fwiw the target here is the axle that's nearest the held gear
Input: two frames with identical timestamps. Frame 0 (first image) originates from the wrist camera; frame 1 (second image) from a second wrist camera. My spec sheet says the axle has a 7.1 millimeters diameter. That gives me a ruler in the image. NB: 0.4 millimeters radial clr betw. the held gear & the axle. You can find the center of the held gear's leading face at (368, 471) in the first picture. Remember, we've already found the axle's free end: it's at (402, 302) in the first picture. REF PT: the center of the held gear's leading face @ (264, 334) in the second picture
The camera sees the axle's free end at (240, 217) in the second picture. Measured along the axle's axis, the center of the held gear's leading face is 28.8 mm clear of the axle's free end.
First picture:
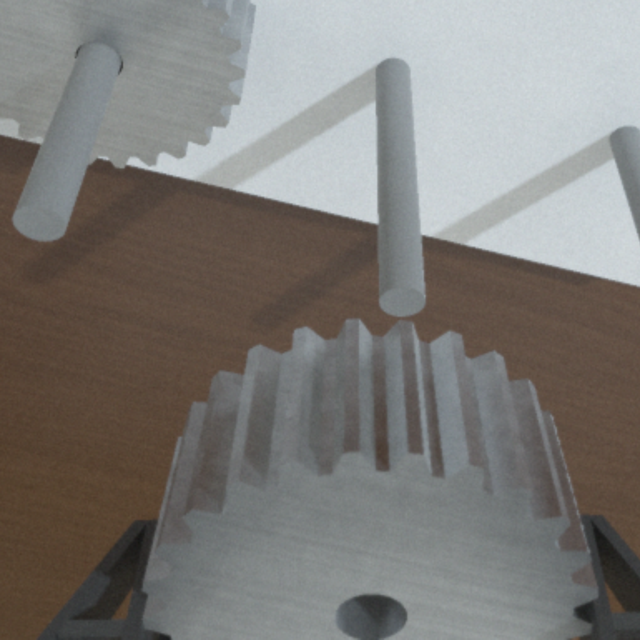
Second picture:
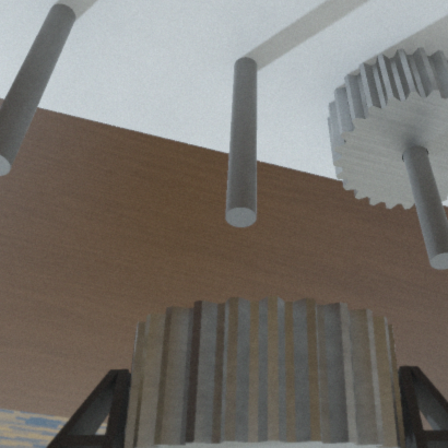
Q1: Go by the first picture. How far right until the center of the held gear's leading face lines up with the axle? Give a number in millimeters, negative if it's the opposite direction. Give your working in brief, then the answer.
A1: Leading end at (368, 471), axle at (402, 302)
Gap along the axis ≈ 28.8 mm
Pushed straight on, it lands at (367, 298)
Its miss has a component of 34.3 px left
Scale that way ≈ 6.5 px/mm
Offset = 34.3 / 6.5 = 5.3 mm
Answer: 5.3
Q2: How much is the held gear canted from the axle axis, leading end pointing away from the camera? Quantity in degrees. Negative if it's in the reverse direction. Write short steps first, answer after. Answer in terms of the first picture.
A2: If it were straight, the held gear would be seen about 62° from end-on
It's seen about 47° from end-on
Its back end leans 62 - 47 = 15° toward the camera, so its leading end points away from the camera
Answer: 15
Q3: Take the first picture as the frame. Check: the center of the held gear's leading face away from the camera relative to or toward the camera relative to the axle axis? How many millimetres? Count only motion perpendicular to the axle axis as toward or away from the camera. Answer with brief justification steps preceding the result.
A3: The first picture: leading end at (368, 471), axle at (402, 302)
The second picture: leading end at (264, 334), axle at (240, 217)
Let g be the gap along the axis, d the offset away from the first picture's camera, and s the offset to the right in the first picture
s ≈ -5.3 mm
In the first picture it looks 21.6 mm out along the axis: 0.78 g + 0.63 d + 0.02 s = 21.6
In the second picture it looks 22.7 mm out along the axis: 0.77 g - 0.64 d + 0.05 s = 22.7
Solving: g = 28.8 mm, d = -1.2 mm
Answer: toward, 1.2 mm
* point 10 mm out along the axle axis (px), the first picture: (404, 356)
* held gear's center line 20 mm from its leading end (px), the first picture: (371, 611)
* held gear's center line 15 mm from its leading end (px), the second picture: (264, 418)
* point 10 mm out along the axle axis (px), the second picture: (239, 253)
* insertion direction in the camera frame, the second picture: [-0.02, -0.69, 0.72]
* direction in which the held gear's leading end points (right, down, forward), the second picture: [-0.01, -0.86, 0.52]
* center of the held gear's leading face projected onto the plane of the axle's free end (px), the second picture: (264, 220)
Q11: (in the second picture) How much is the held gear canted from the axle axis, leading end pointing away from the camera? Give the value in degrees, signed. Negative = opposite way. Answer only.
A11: -15
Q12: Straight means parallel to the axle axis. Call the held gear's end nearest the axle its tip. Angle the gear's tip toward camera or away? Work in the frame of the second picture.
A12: away
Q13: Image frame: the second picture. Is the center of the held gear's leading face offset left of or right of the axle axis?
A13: right
